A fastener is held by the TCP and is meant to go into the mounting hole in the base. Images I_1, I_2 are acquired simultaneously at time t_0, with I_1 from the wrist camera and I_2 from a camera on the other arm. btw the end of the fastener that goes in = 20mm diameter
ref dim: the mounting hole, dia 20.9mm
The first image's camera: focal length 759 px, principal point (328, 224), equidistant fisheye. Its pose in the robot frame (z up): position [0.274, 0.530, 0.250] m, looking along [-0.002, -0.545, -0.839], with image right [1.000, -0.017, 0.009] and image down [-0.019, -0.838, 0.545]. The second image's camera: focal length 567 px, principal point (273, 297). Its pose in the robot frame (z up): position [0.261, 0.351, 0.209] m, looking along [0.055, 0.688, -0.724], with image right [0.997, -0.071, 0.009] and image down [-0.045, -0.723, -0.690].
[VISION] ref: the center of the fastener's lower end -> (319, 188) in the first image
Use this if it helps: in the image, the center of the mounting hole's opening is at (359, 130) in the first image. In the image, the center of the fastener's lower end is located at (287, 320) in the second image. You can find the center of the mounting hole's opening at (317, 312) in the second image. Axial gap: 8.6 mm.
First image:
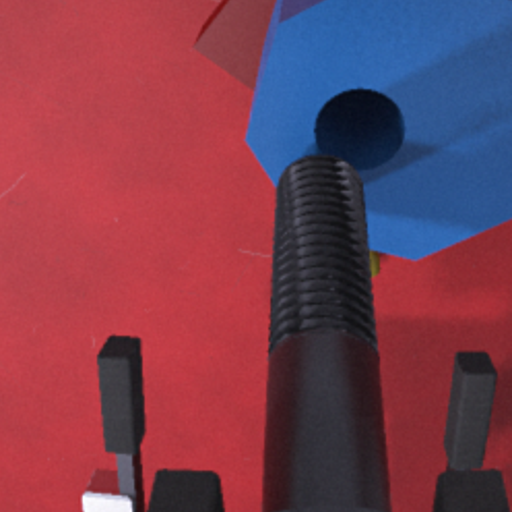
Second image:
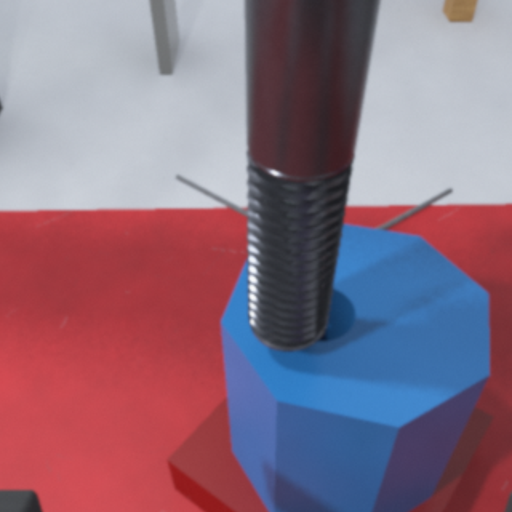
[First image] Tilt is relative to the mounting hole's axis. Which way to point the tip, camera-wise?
Away from the camera.

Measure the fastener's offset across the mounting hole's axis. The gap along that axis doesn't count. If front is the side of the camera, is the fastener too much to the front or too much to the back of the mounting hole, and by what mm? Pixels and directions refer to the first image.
Too much to the back, 9.8 mm.

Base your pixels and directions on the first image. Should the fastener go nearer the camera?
Yes
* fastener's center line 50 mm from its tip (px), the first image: (323, 355)
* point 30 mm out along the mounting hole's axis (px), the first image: (366, 198)
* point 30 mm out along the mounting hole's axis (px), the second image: (325, 226)
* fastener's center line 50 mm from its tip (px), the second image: (300, 158)
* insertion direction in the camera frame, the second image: [-0.01, 0.69, 0.72]
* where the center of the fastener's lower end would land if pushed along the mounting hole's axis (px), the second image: (286, 342)
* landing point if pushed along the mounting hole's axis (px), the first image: (319, 169)

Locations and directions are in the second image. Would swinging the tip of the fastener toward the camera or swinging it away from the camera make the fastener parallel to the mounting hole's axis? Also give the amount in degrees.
toward, 5 degrees

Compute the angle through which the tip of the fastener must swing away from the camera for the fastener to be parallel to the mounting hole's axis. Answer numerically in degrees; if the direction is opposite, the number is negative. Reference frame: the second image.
-5

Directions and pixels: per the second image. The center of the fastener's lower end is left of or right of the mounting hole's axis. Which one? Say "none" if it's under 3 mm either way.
left
